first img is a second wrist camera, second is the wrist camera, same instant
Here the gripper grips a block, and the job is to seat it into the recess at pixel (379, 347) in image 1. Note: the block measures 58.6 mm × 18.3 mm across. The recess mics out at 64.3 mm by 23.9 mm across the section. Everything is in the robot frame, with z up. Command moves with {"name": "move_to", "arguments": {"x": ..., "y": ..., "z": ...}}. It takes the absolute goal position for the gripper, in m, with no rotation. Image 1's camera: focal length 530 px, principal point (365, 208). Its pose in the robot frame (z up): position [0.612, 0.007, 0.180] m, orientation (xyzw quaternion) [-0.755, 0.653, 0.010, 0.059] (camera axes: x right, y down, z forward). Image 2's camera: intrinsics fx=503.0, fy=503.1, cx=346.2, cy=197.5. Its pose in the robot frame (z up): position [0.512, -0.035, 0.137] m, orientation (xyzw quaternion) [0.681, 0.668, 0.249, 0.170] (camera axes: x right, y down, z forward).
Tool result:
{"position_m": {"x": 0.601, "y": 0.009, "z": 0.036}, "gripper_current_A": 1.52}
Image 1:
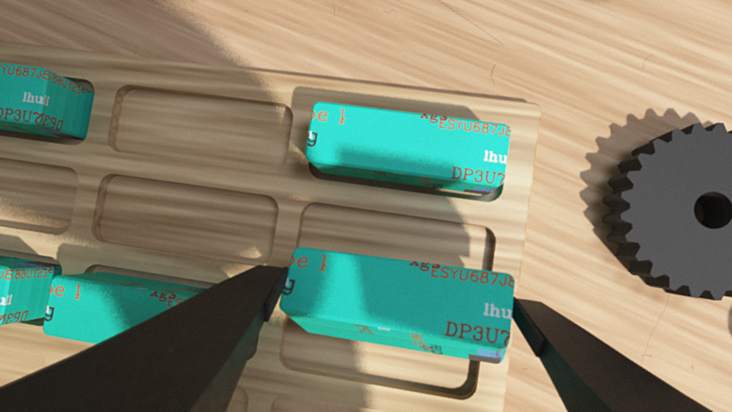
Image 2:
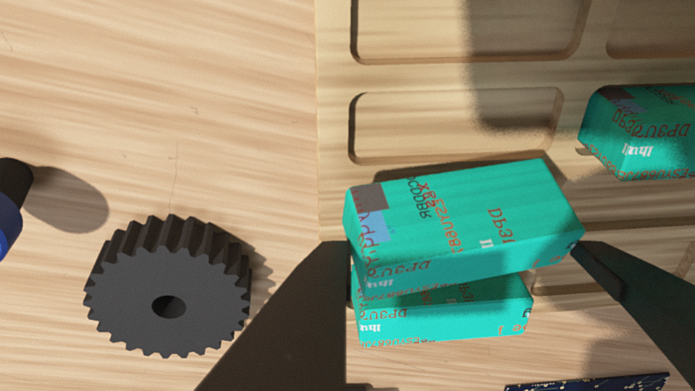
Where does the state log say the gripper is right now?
{"x": 0.601, "y": 0.009, "z": 0.036}
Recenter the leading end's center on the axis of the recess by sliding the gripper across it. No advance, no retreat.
{"name": "move_to", "arguments": {"x": 0.588, "y": 0.015, "z": 0.036}}
